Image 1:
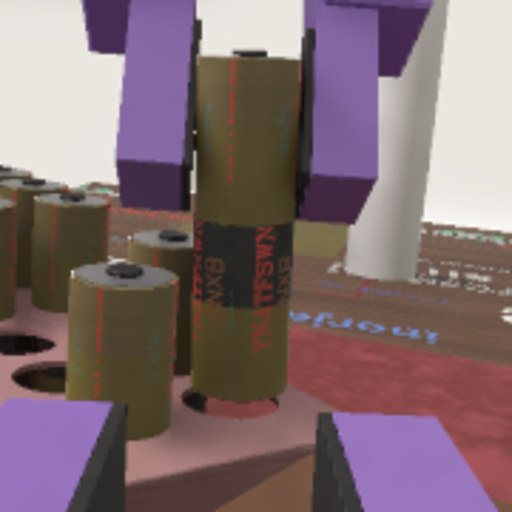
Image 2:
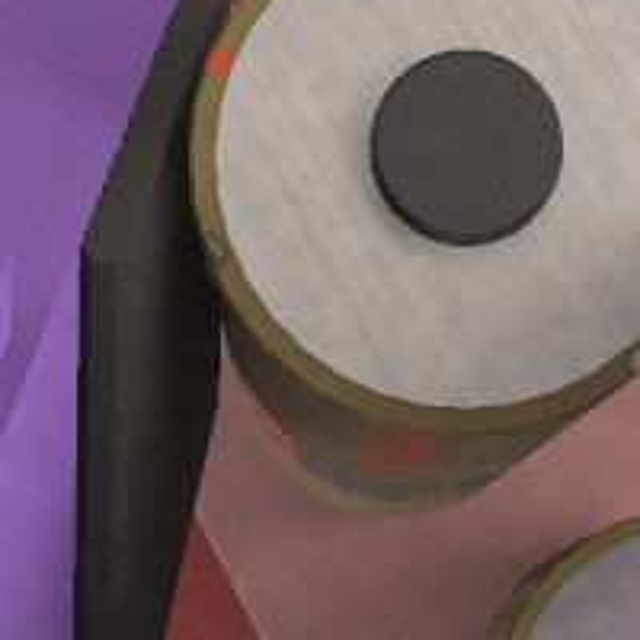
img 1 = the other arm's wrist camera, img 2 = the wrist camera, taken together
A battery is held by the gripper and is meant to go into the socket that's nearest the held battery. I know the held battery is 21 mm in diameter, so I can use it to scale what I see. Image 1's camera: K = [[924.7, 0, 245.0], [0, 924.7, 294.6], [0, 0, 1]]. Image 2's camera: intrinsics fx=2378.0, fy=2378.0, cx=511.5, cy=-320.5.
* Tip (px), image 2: (396, 347)
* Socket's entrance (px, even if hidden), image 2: (424, 323)
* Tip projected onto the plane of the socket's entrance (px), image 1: (237, 397)
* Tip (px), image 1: (238, 385)

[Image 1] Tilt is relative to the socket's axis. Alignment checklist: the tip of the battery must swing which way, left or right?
left

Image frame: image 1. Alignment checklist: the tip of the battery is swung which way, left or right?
right
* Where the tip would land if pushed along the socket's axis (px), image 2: (396, 351)
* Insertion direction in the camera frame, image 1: [-0.08, 0.96, 0.25]

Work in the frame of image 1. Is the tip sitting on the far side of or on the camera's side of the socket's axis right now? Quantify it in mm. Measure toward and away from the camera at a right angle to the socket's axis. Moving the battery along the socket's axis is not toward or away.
Far side, 2.0 mm

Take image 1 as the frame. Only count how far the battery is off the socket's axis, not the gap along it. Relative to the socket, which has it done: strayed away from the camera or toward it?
away
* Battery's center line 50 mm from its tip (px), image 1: (246, 156)
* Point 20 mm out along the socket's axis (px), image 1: (237, 311)
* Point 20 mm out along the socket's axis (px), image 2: (424, 282)
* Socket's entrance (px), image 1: (230, 399)

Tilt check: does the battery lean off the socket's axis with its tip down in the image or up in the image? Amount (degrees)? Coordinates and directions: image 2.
0°
